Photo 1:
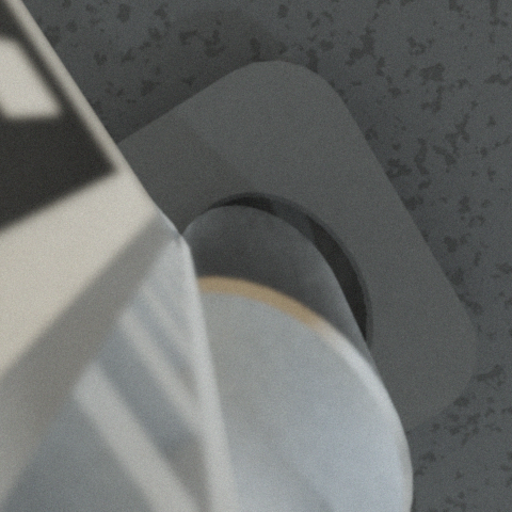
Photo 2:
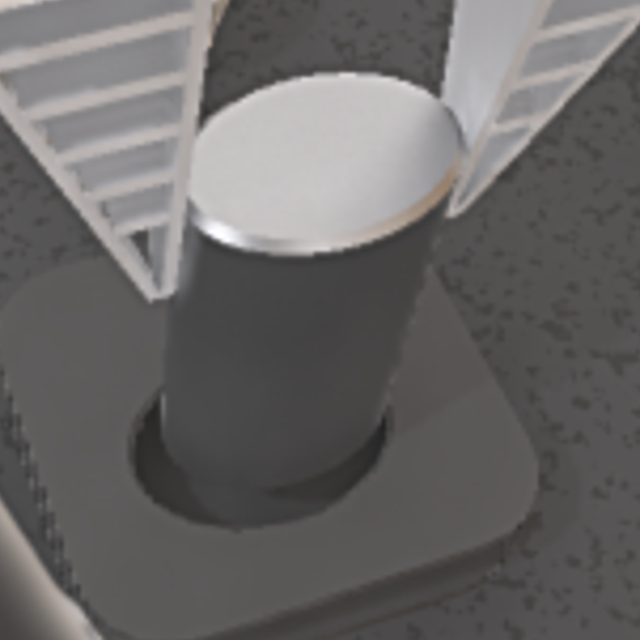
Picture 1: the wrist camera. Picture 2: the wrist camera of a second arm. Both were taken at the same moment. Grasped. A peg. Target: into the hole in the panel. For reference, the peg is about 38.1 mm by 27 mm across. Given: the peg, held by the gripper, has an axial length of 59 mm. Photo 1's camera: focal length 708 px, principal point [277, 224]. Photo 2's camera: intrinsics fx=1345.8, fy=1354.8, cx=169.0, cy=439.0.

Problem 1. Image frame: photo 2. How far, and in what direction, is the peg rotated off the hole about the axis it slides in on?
6 degrees counterclockwise
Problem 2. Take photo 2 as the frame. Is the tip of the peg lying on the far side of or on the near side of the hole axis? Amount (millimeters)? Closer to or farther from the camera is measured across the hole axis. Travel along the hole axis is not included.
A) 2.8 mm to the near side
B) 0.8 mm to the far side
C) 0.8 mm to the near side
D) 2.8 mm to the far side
D
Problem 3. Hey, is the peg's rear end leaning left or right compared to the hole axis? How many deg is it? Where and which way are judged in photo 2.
right, 1 degree
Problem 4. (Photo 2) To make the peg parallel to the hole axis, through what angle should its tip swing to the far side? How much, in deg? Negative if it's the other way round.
0
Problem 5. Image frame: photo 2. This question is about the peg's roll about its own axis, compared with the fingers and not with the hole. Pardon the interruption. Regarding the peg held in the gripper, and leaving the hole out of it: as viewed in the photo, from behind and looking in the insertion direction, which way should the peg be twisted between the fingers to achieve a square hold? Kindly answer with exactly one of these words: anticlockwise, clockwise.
clockwise
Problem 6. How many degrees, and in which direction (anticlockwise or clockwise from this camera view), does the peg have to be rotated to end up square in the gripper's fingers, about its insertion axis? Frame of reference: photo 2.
6°, clockwise
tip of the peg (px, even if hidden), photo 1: [262, 297]
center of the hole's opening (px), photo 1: [277, 301]
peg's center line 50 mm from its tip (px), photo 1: [261, 409]
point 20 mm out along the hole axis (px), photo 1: [281, 335]
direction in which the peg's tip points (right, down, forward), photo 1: [-0.02, -0.15, 0.99]
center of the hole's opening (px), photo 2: [261, 433]
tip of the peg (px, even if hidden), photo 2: [274, 412]
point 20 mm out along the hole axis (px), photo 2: [271, 363]
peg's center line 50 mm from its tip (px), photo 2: [313, 202]
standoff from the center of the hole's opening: 2.5 mm
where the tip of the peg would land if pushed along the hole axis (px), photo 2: [273, 420]
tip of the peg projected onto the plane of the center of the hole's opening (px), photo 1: [262, 294]
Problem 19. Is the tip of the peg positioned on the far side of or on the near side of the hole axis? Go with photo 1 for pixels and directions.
near side
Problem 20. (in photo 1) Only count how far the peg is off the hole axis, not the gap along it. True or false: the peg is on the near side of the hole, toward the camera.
True
